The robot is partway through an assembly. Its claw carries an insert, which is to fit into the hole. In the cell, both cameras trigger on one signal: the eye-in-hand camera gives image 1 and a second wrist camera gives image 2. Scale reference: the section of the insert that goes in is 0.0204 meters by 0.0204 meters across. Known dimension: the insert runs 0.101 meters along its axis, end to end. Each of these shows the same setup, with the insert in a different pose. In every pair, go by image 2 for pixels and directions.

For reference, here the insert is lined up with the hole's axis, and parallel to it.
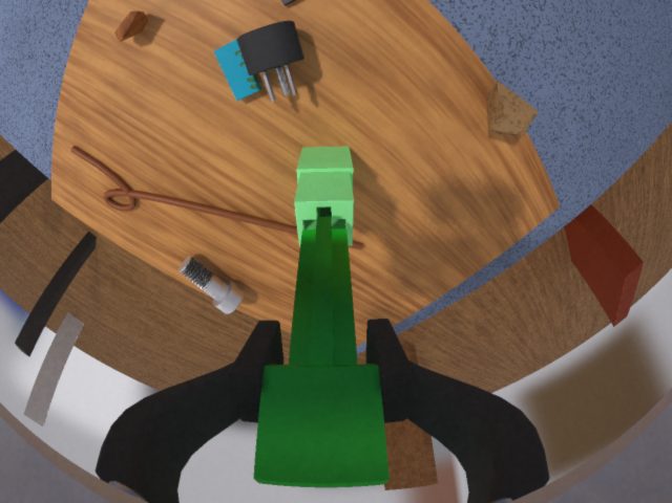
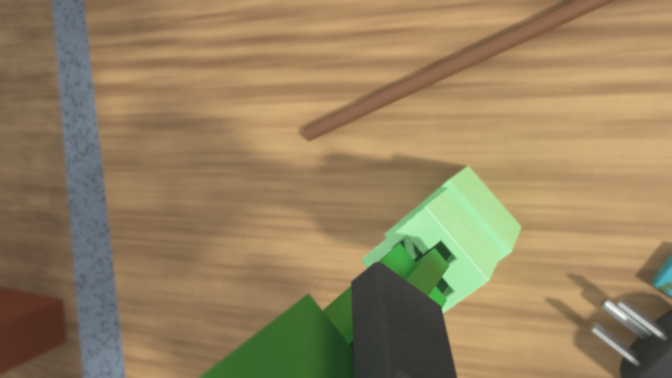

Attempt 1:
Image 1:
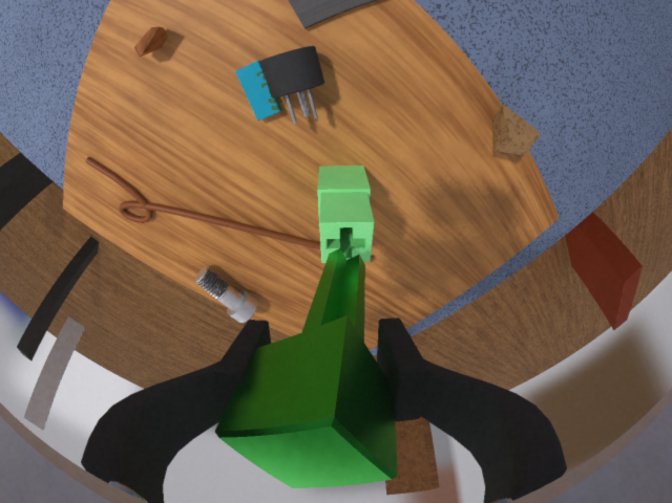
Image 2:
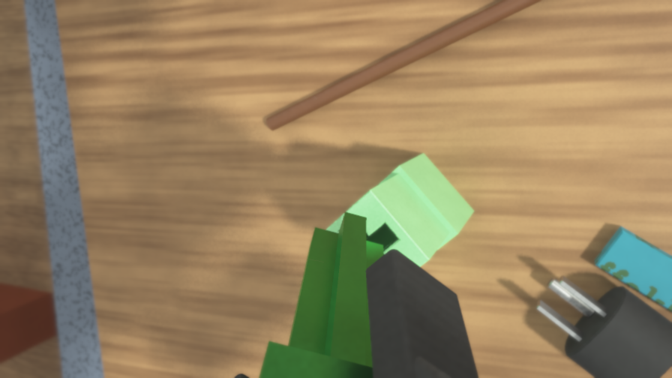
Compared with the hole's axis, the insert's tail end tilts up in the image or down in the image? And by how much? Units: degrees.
down, 9.4°
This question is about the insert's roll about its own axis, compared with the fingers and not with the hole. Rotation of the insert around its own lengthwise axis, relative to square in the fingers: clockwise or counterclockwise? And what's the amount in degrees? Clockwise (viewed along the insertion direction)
counterclockwise, 28.1°

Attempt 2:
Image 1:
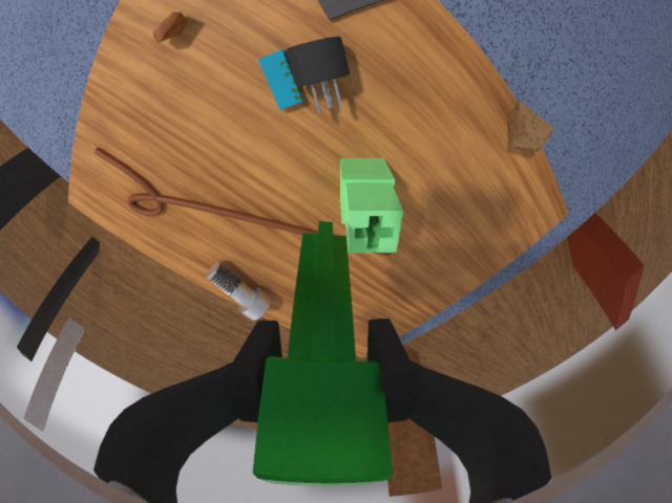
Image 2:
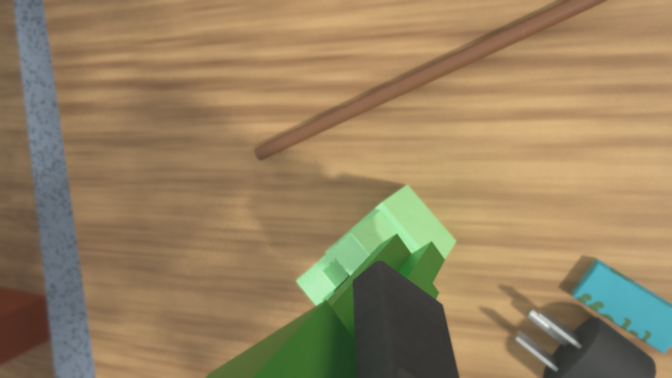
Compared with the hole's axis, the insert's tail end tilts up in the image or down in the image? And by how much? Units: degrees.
down, 1.1°
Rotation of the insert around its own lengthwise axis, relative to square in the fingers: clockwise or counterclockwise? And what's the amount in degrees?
clockwise, 6.1°

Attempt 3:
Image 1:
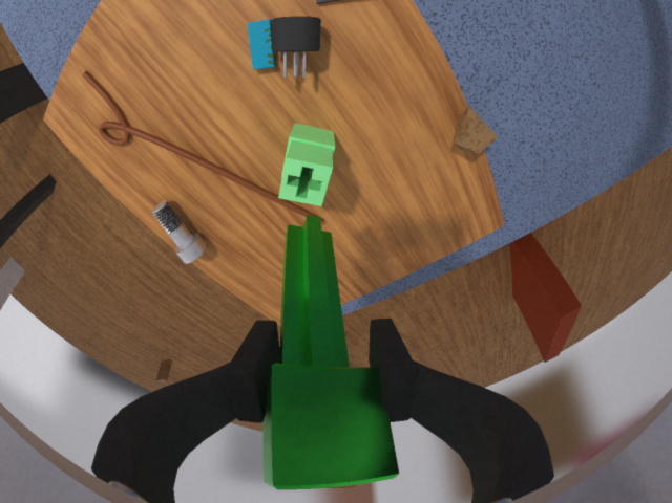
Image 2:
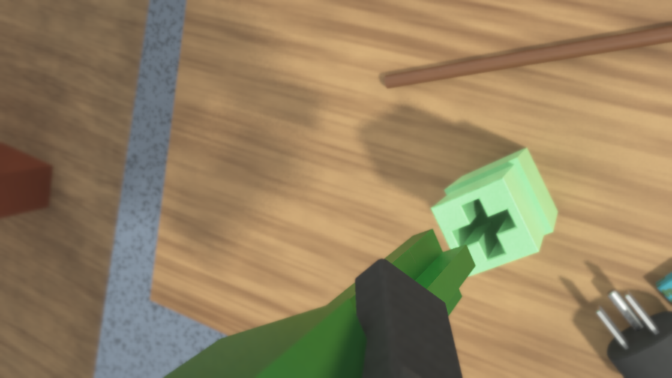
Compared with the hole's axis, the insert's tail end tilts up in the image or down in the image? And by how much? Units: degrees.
down, 1.6°
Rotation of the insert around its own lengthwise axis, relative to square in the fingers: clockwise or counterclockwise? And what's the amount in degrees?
clockwise, 17.7°

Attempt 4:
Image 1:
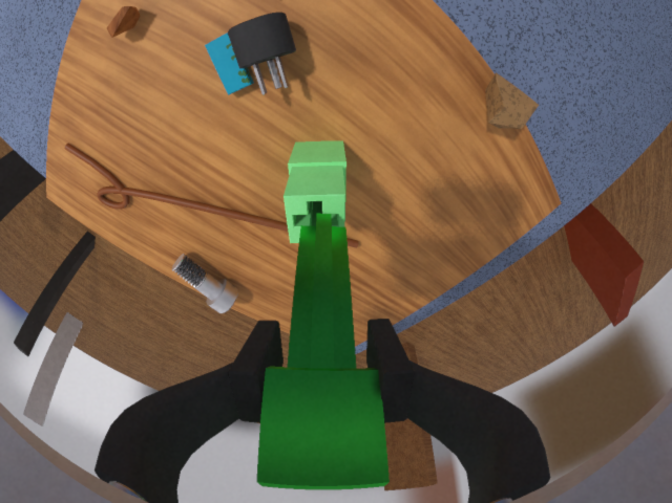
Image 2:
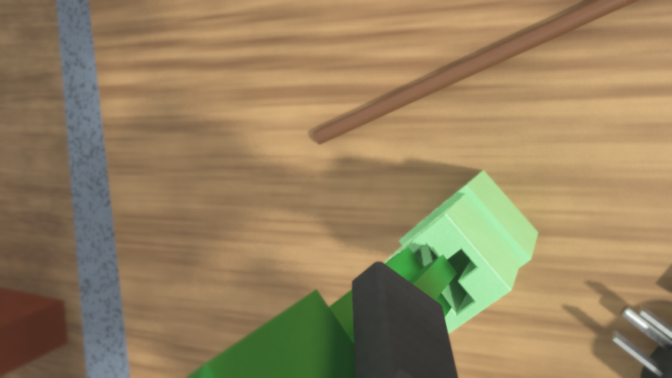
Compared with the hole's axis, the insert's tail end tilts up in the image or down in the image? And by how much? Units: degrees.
up, 1.6°
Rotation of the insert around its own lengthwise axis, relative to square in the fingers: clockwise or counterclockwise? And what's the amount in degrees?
clockwise, 3.9°
